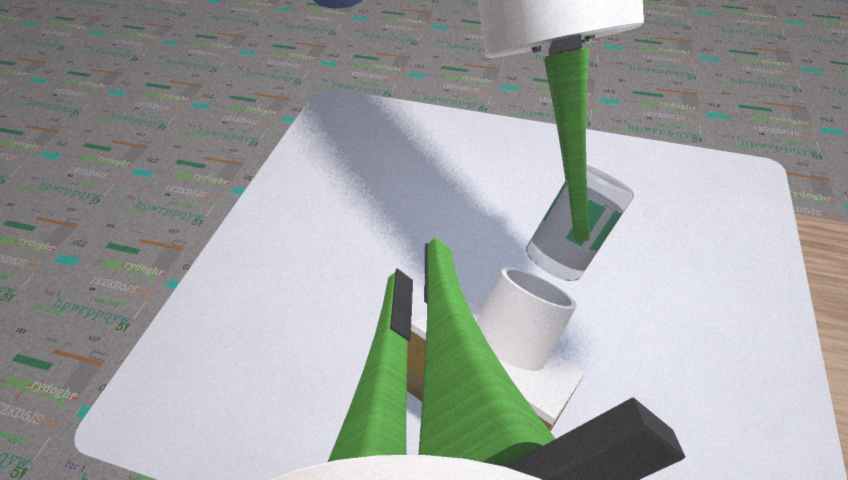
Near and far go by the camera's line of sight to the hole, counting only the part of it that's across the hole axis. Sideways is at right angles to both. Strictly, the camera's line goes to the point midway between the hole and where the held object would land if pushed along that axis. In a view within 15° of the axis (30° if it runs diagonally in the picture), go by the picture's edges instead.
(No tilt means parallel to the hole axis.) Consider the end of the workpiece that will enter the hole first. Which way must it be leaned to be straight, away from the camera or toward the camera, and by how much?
Toward the camera, 6°

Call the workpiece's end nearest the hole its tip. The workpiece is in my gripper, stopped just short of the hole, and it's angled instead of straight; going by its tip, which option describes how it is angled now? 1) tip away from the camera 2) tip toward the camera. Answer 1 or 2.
1

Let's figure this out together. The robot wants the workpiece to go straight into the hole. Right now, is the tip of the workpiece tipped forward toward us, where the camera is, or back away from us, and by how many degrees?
Back away from us, 6 degrees.

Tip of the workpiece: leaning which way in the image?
Left
